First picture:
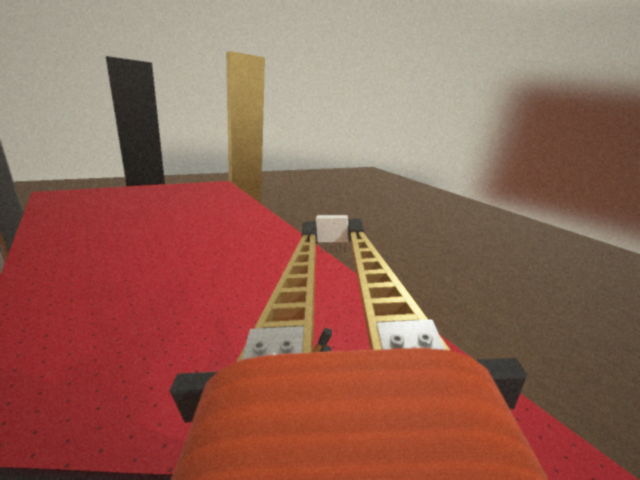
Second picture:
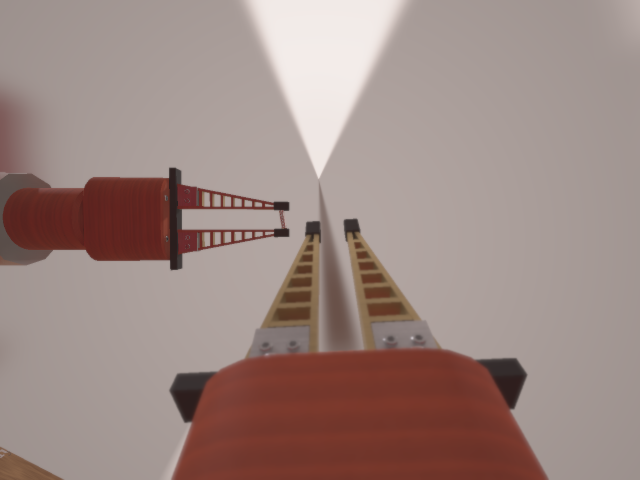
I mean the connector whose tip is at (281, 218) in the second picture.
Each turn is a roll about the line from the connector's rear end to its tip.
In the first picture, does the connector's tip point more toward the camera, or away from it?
Away
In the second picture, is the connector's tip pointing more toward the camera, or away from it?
Toward
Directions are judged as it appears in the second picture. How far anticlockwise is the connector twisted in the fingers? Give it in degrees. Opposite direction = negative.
9
